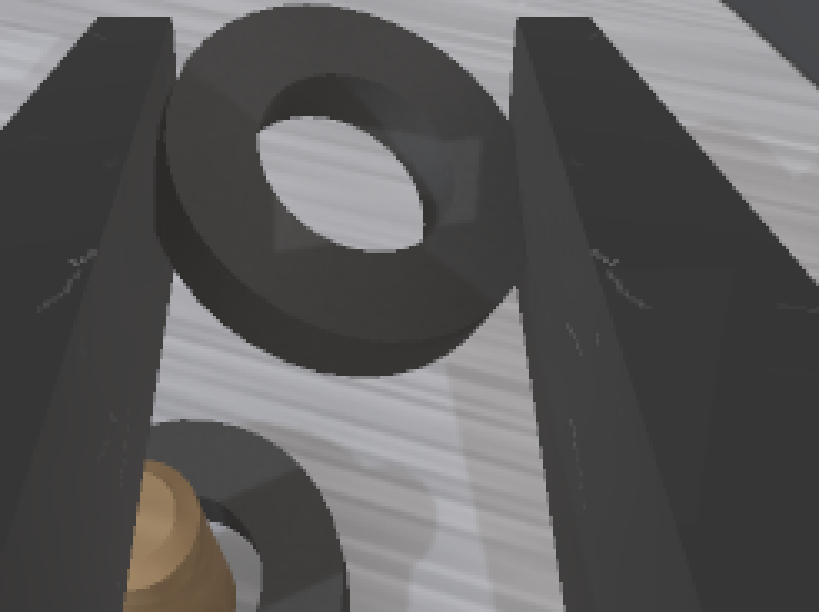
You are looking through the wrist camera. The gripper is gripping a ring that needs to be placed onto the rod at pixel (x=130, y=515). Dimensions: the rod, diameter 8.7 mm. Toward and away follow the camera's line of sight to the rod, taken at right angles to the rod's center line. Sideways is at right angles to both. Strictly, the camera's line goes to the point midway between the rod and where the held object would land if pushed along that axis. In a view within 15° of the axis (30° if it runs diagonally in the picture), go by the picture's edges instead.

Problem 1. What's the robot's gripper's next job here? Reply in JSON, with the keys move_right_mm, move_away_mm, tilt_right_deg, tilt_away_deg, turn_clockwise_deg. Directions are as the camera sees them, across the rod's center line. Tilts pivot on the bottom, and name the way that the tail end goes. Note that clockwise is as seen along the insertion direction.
{"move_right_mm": -19.1, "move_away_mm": -10.3, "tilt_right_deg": -24, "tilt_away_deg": 10, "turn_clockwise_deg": 0}

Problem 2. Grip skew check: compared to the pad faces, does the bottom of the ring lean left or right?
Left

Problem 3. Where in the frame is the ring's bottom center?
(330, 200)

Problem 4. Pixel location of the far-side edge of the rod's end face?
(120, 475)

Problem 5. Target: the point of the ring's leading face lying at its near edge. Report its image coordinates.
(390, 377)

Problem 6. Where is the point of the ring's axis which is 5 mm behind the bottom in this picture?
(357, 160)

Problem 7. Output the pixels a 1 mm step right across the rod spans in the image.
15.7

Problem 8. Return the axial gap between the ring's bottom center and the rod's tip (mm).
11 mm

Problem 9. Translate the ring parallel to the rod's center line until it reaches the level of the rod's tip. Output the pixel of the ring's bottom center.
(347, 286)

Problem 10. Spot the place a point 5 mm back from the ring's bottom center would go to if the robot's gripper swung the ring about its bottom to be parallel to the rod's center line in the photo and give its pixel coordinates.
(322, 157)
